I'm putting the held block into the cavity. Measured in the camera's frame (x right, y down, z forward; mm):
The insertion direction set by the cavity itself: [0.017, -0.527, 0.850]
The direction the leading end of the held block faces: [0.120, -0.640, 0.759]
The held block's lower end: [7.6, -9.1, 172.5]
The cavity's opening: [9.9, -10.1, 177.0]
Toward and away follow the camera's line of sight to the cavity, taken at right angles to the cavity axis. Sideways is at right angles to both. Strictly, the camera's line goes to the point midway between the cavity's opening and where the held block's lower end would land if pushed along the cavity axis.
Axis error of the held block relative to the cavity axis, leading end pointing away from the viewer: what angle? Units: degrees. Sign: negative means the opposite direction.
-8
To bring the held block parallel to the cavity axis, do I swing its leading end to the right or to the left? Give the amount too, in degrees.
left, 7 deg
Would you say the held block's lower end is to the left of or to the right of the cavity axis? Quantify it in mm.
left, 2.1 mm
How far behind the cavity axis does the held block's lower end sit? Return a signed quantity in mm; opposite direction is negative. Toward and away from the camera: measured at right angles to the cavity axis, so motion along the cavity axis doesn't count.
-1.7
